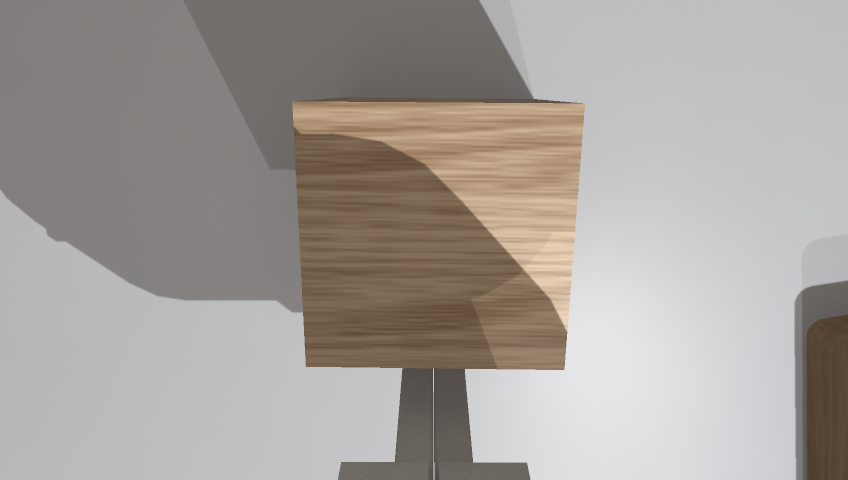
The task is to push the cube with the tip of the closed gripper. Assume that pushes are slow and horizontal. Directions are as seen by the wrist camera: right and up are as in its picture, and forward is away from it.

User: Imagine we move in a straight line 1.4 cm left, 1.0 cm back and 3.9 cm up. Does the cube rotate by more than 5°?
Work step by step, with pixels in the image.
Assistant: The push goes from (433, 361) to (387, 235).
In the image, it goes mostly up.
The center of mass is at (435, 214). Projected to the push's height, it's at (435, 202).
The push's line passes left of the center of mass.
Pushing up, left of the center of mass, turns it clockwise.
Answer: Yes.

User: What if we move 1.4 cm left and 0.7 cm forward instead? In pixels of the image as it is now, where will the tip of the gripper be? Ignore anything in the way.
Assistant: (389, 356)

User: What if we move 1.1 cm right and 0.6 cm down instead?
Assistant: (469, 380)

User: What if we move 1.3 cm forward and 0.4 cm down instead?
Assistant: (432, 364)

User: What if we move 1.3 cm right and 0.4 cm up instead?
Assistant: (475, 350)
